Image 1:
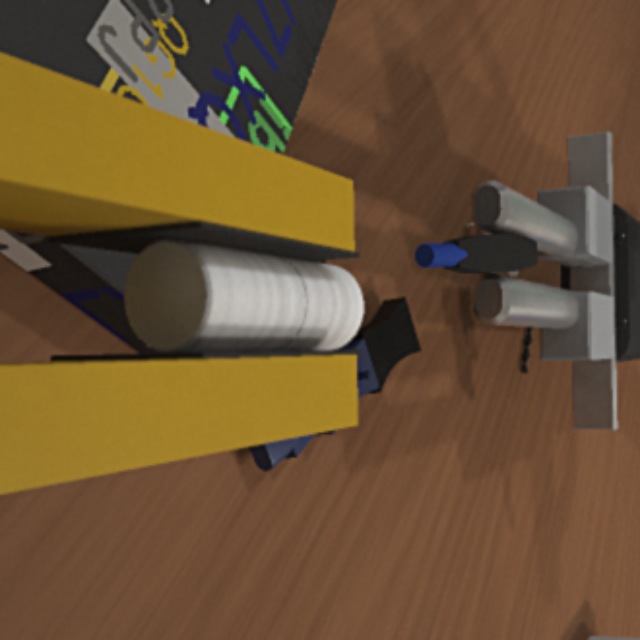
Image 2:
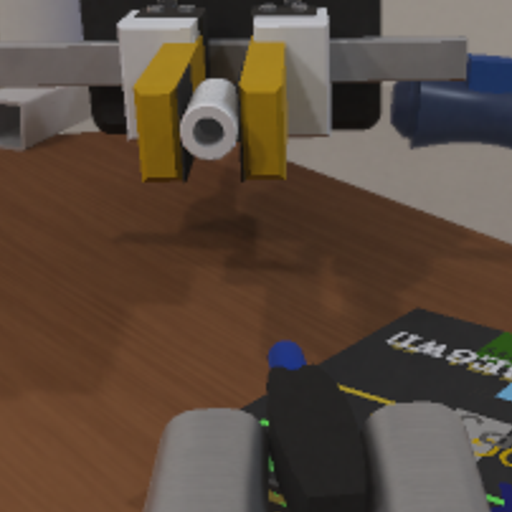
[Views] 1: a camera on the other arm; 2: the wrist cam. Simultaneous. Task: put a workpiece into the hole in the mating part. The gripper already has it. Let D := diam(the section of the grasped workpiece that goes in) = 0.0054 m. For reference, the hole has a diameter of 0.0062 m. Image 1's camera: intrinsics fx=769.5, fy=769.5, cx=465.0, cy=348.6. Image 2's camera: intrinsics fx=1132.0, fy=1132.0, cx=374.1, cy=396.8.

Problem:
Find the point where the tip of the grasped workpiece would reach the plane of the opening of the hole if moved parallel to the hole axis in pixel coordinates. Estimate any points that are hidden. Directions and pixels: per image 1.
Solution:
(212, 206)
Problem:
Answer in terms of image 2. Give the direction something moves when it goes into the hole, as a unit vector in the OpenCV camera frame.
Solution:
[-0.06, -0.43, 0.90]
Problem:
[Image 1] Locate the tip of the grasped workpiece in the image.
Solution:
(424, 255)
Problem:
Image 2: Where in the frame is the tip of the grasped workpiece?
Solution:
(285, 357)
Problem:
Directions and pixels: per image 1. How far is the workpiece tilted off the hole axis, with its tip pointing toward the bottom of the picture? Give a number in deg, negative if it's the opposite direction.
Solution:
+7.3
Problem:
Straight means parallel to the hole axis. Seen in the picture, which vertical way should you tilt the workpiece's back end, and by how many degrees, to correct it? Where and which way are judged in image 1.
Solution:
Down, 7.3°
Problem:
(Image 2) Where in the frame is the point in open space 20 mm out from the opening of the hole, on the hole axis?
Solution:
(200, 157)
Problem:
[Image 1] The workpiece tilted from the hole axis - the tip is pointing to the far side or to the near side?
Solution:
far side
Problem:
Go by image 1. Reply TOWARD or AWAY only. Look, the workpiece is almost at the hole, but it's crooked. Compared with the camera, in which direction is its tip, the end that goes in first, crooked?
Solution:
AWAY
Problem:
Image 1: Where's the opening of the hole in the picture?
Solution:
(328, 307)
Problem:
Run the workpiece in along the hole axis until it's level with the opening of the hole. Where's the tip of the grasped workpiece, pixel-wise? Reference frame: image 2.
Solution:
(288, 224)
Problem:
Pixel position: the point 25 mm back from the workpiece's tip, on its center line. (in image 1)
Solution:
(477, 254)
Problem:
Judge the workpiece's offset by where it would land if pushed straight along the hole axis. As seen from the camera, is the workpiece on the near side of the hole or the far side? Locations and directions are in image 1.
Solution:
far
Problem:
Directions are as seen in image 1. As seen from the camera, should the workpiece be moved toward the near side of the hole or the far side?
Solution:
near
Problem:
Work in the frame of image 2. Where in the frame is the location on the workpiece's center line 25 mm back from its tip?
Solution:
(303, 411)
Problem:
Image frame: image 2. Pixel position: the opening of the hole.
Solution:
(208, 132)
